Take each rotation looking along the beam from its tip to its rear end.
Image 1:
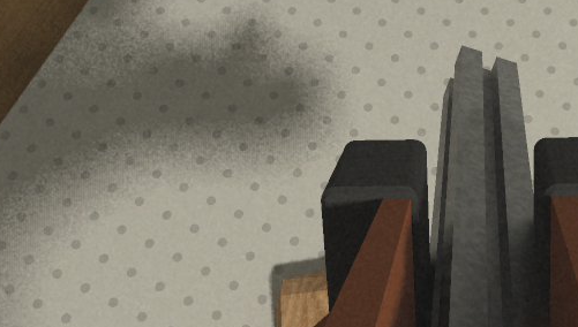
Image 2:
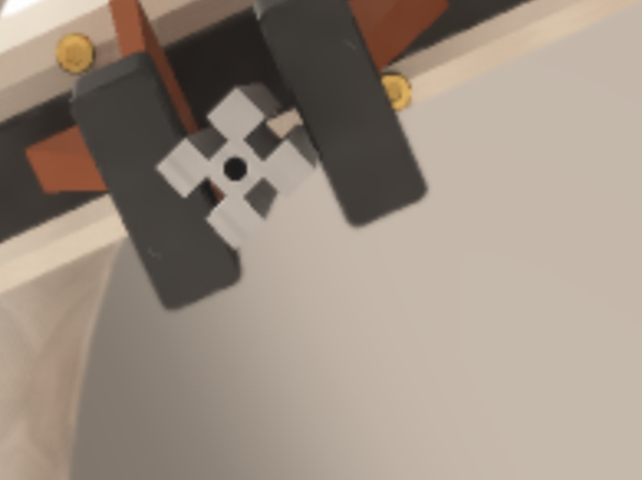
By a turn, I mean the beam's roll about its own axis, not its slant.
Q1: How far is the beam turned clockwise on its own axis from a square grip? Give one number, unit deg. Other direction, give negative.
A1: -20
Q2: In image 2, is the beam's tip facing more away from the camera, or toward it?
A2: toward
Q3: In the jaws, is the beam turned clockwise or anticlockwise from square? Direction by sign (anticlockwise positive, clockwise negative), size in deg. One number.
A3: 20
